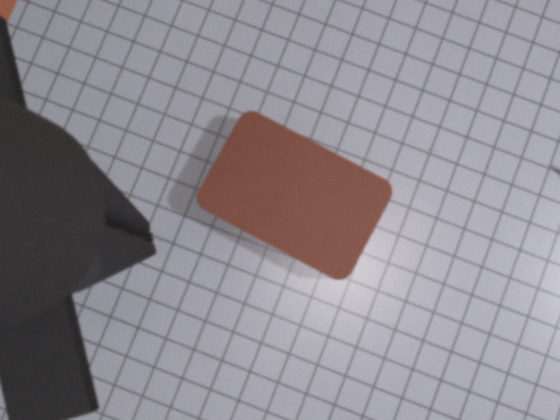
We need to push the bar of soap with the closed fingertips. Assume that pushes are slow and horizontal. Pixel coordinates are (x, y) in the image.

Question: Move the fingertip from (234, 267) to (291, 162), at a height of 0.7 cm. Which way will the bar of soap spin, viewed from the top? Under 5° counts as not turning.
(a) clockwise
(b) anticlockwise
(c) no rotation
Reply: a
